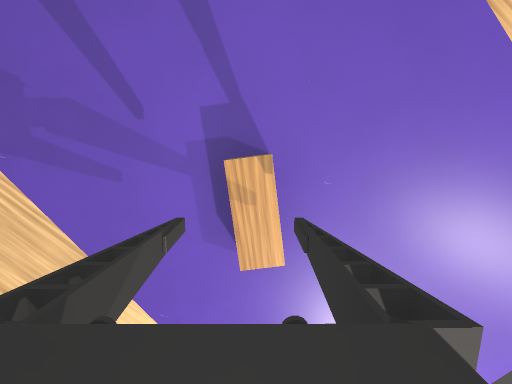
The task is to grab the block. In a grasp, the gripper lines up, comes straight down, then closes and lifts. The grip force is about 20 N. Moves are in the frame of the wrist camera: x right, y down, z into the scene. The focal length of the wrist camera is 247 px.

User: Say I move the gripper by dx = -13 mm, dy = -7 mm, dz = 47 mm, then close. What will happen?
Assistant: A finger hits the block on the way in.

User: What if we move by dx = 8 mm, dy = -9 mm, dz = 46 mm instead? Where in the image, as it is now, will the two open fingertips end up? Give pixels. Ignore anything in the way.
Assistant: (210, 205) and (294, 205)
